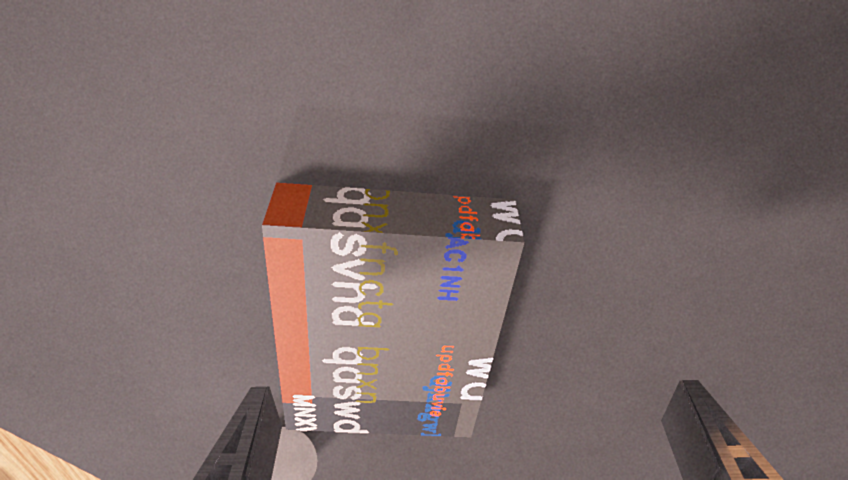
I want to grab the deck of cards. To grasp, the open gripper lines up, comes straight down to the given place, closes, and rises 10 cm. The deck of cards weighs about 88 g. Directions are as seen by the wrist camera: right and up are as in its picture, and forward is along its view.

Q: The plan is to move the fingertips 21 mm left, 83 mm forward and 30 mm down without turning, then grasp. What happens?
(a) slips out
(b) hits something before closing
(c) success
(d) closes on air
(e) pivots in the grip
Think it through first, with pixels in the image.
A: Open fingertips: (278, 421) and (513, 417)
Their height above the table: 11 mm
Way in: clear.
The fingers overlap it by 7 mm from their tips.
Width at the pads: 64 mm
Once gripped, the pads press on it head-on.
Weight: about 88 g
Center of mass: (387, 327), 45 mm horizontally from the middle of where it's gripped
The pads can hold that.
Answer: c

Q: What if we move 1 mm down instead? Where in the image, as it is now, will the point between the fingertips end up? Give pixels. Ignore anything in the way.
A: (472, 406)

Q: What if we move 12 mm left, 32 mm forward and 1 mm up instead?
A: (420, 366)

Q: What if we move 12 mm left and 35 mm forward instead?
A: (418, 369)

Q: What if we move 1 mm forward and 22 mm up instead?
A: (472, 302)

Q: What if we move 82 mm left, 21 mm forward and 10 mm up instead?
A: (144, 340)

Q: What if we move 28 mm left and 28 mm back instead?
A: (319, 452)

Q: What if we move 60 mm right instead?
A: (749, 404)

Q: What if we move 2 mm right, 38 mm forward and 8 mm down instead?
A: (469, 393)
